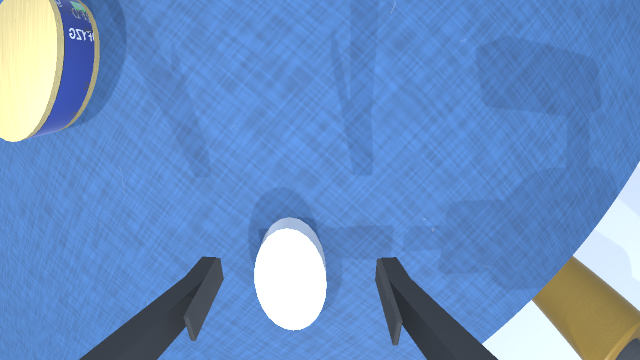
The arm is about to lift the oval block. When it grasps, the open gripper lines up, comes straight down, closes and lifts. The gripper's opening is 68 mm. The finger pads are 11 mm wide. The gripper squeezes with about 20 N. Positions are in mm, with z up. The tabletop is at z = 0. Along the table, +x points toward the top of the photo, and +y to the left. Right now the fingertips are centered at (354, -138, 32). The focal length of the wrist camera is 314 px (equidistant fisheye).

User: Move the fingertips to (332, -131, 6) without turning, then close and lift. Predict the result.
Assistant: It's held firmly, and lifts cleanly.

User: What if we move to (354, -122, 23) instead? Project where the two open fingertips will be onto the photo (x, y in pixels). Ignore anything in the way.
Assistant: (196, 256) and (337, 259)

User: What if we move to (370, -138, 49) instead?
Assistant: (205, 254) and (386, 255)
